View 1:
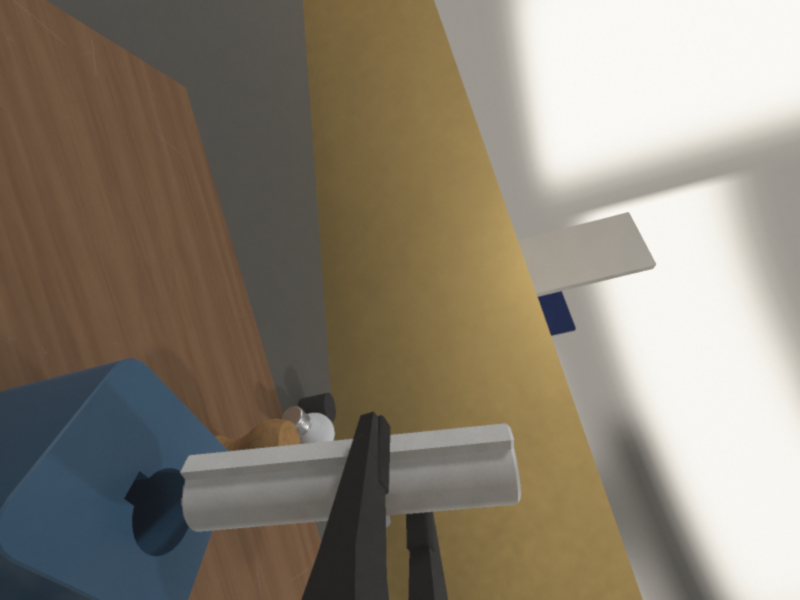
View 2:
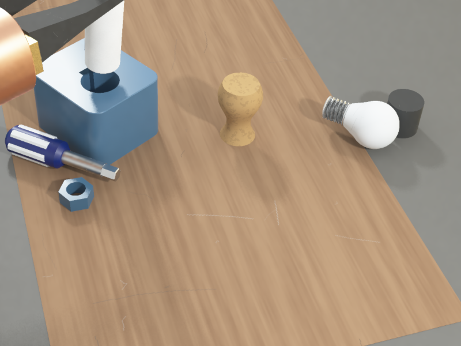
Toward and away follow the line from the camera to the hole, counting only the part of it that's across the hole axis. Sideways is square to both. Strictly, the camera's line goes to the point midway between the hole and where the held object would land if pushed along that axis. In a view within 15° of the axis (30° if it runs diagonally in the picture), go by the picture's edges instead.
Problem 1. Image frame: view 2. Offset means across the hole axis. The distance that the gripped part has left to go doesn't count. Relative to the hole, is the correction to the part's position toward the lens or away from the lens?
Toward the lens
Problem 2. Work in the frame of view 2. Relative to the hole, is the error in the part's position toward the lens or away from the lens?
Away from the lens
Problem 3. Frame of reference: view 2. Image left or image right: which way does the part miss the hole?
Image right
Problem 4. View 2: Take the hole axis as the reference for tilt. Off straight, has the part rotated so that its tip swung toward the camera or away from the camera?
Away from the camera
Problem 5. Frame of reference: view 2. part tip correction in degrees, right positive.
5
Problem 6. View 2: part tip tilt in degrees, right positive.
-5
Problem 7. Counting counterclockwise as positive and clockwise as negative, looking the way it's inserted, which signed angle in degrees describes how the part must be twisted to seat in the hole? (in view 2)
3°
